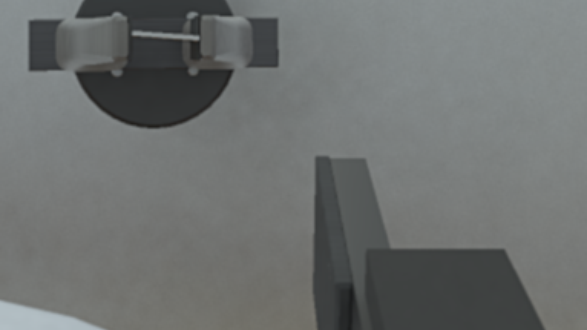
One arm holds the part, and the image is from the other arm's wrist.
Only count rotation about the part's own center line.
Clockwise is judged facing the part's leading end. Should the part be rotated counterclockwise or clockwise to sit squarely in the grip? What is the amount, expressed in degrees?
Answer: 5° counterclockwise
